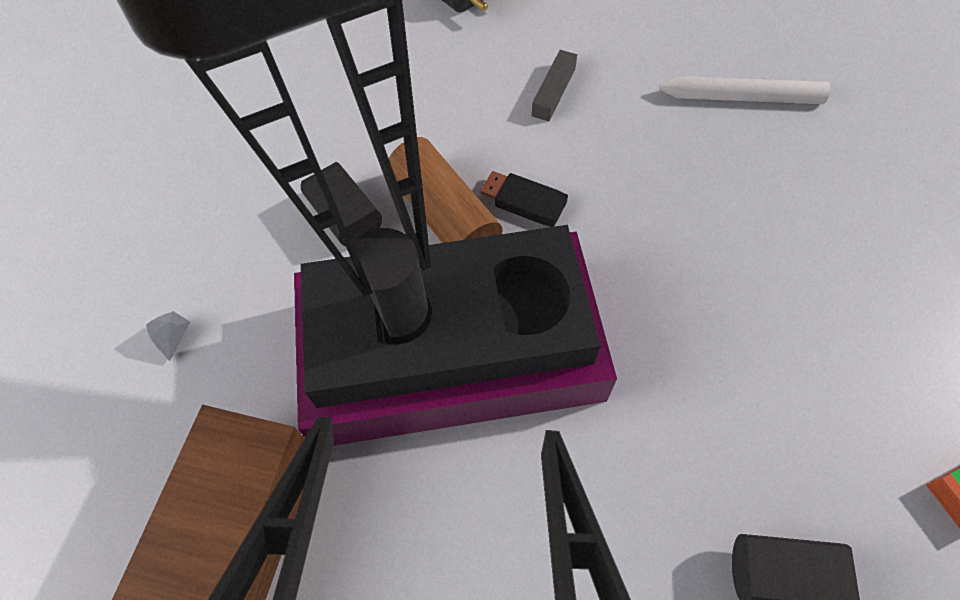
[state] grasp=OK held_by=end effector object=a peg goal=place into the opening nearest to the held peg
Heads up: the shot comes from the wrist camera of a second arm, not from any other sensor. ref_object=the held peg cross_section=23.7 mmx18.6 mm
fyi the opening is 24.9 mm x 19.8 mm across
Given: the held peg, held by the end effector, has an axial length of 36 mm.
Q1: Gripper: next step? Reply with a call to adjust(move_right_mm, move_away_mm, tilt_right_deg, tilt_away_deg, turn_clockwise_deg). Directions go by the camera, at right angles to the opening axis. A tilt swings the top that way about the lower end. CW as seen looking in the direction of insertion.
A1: adjust(-0.5, 0.0, 0, 0, 18)
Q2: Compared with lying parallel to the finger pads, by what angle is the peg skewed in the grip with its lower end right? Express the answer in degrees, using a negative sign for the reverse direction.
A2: 0
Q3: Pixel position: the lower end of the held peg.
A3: (396, 308)
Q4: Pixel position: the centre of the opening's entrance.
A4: (397, 313)
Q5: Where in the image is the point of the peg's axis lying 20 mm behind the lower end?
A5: (388, 282)
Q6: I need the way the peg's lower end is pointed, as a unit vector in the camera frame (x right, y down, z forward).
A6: [0.02, 0.47, 0.88]
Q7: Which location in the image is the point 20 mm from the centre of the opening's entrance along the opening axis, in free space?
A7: (389, 288)
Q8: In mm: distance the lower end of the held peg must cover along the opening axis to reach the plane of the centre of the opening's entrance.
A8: 4.0 mm
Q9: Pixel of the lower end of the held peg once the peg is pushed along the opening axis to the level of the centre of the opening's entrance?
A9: (398, 313)
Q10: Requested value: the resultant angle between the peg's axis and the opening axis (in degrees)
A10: 0
